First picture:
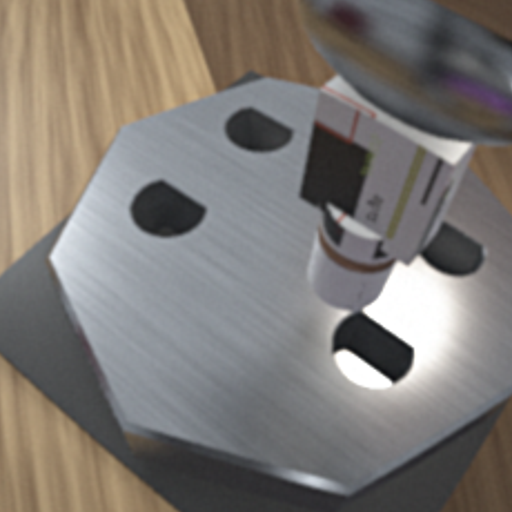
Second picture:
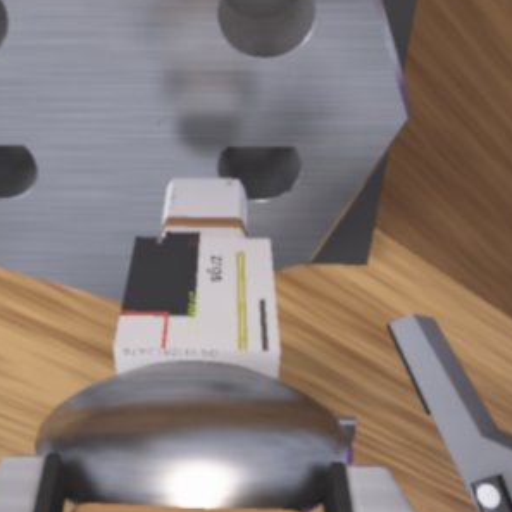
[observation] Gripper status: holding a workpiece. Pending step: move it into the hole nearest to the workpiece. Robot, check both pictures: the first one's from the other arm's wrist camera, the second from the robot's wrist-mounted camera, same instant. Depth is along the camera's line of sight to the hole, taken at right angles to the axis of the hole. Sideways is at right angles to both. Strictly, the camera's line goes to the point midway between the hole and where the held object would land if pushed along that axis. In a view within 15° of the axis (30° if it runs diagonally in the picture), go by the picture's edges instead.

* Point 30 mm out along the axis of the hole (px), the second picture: [266, 250]
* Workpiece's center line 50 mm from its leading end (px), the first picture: [401, 113]
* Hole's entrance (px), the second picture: [259, 168]
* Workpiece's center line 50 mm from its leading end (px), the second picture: [197, 370]
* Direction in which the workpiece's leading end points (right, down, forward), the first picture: [-0.04, 0.51, 0.86]

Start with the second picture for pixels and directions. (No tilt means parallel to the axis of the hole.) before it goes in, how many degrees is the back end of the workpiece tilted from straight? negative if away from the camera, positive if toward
+3°

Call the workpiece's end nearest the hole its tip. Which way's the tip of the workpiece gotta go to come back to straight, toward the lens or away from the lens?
Toward
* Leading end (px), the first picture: [346, 279]
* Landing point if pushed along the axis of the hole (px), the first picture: [336, 310]
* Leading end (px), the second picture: [206, 196]
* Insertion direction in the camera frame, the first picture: [-0.01, 0.47, 0.88]

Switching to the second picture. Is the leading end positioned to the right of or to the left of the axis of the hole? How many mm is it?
Left, 13.2 mm
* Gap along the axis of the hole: 14.3 mm
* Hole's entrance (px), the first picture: [374, 346]
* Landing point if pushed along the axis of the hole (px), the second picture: [207, 160]
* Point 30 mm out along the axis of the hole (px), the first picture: [405, 280]

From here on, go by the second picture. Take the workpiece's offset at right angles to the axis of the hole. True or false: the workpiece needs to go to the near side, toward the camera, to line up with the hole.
False
